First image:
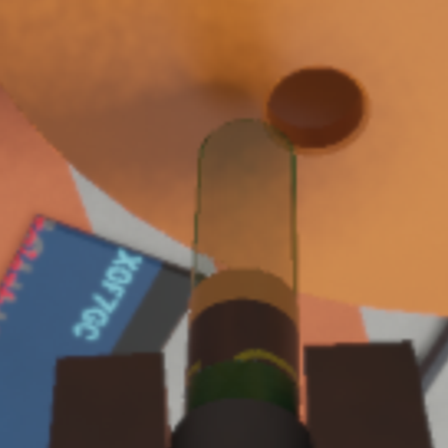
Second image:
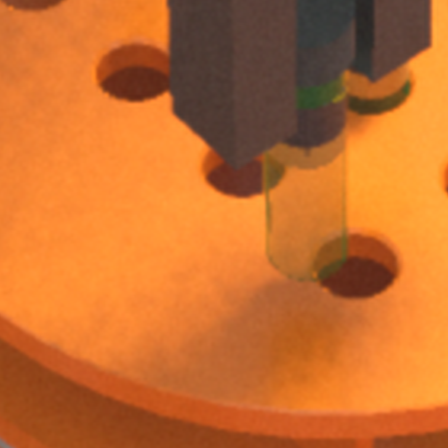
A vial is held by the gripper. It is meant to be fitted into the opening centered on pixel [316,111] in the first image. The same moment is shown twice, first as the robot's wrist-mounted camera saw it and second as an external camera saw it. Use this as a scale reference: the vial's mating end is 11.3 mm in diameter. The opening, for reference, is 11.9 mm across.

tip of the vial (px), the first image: (247, 153)
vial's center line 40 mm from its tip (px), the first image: (241, 413)
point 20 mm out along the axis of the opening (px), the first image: (330, 210)
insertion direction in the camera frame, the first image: [0.00, -0.56, 0.83]
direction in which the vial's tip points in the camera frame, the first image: [0.06, -0.62, 0.78]
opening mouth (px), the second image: (355, 263)
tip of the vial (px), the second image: (307, 251)
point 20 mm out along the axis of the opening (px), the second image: (355, 164)
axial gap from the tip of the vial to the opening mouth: 8.5 mm
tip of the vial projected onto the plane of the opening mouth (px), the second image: (307, 292)
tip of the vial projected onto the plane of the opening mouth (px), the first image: (244, 113)

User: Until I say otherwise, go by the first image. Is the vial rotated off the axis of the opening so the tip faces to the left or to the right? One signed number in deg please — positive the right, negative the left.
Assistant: 3.7

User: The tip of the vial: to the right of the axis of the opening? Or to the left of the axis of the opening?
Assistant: left

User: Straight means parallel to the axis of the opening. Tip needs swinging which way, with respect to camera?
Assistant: Away from the camera.

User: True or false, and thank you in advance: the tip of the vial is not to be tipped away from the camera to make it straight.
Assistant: False
